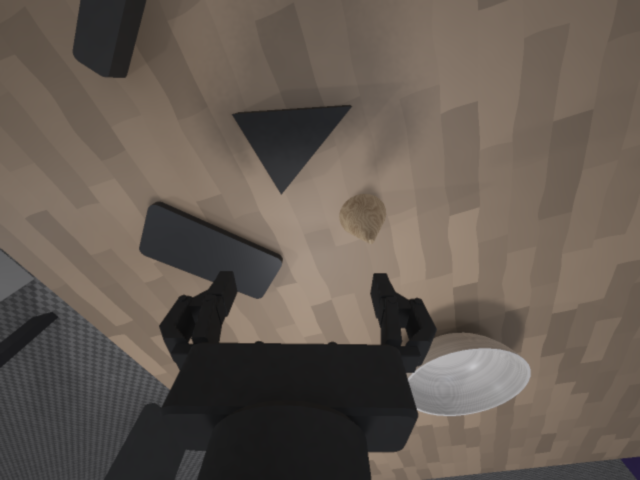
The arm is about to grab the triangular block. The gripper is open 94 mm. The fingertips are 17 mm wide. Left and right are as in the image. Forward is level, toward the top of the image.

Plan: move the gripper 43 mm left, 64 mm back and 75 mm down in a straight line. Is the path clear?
Yes.
